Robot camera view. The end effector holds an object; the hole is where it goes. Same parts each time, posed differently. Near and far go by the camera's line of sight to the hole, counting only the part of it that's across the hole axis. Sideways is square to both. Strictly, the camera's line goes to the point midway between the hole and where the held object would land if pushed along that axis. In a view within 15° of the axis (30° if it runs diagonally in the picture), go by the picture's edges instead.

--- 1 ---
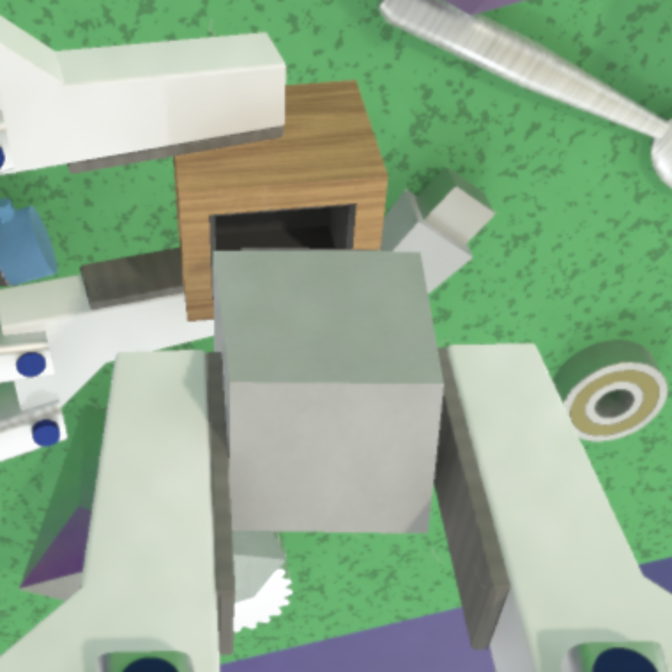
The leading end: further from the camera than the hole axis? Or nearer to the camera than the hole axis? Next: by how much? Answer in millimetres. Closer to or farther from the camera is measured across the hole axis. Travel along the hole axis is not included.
Nearer, 0.8 mm

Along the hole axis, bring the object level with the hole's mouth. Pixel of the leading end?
(296, 244)

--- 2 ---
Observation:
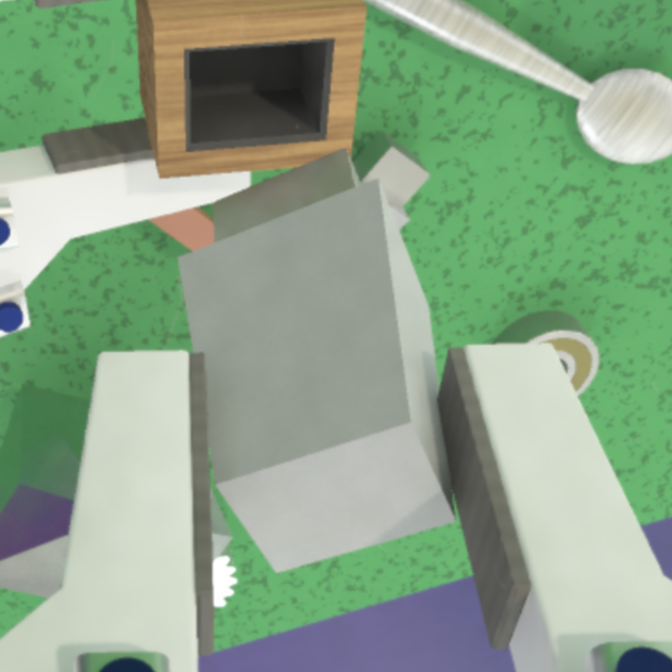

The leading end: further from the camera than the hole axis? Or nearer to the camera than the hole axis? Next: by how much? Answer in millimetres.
Further, 5.4 mm

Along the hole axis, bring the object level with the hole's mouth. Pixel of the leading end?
(265, 133)

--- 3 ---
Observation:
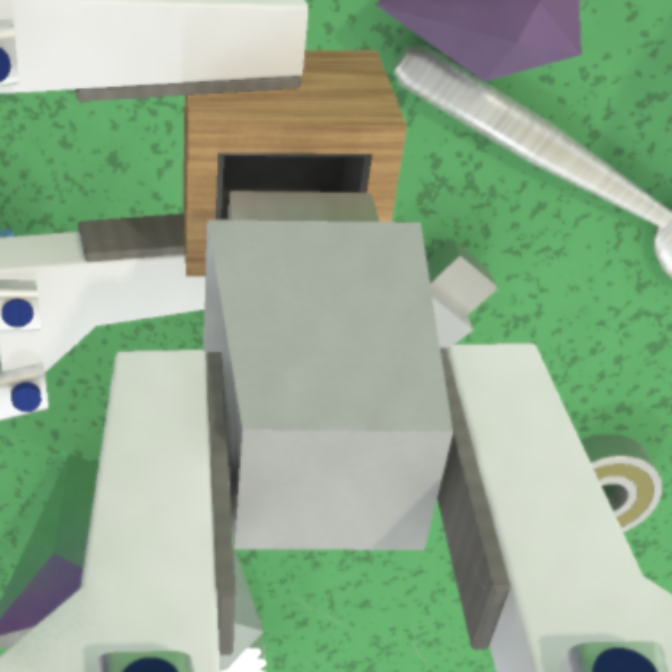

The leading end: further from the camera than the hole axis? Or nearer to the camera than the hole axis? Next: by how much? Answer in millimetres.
0.0 mm

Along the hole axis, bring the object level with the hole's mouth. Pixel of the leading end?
(290, 204)

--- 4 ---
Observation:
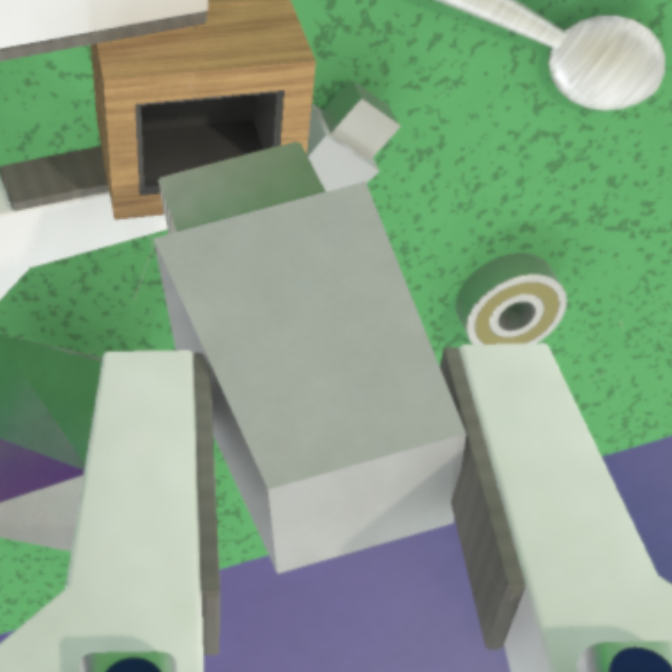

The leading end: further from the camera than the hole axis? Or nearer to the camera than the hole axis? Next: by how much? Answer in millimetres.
Nearer, 4.2 mm

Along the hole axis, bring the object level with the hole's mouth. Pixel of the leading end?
(209, 116)

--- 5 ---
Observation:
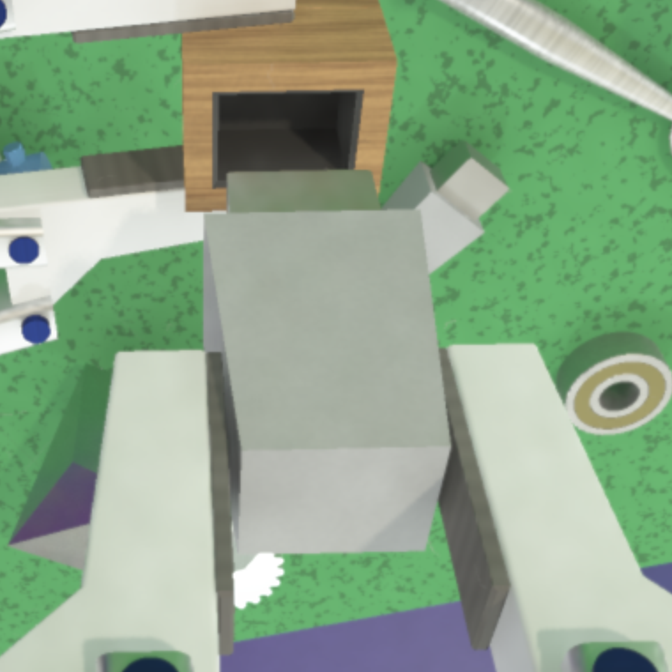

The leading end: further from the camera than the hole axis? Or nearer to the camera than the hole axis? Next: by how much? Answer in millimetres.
0.0 mm

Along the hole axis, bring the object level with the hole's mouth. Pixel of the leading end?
(285, 140)

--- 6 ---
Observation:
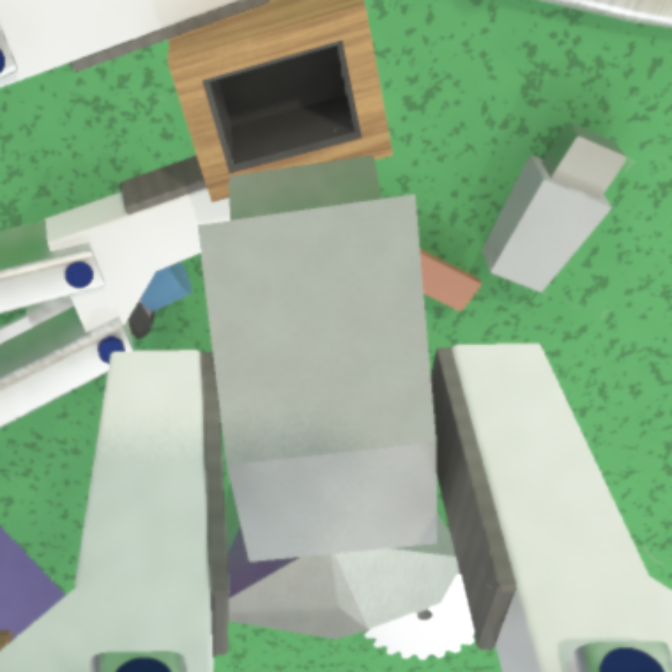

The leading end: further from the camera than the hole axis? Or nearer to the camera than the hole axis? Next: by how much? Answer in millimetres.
Further, 1.4 mm

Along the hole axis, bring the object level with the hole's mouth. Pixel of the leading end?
(292, 117)

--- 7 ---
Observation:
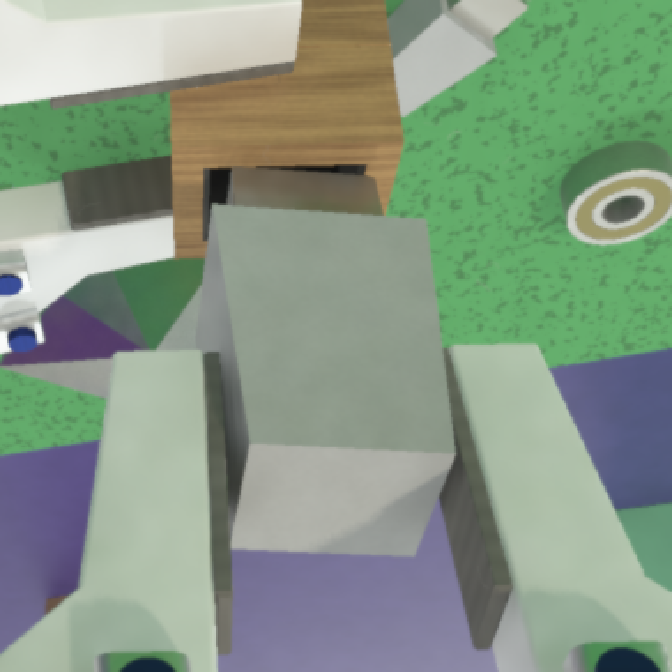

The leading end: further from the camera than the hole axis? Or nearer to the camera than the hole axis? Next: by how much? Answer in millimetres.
Nearer, 1.1 mm

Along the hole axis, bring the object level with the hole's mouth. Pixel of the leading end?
(293, 197)

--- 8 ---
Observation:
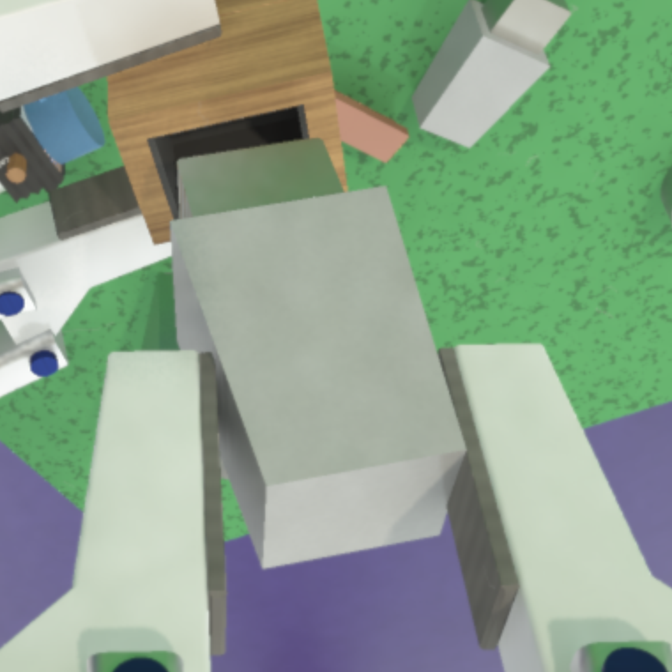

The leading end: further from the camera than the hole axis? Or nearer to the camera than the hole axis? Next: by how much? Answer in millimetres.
Nearer, 3.6 mm

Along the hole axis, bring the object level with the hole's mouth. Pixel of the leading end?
(242, 141)
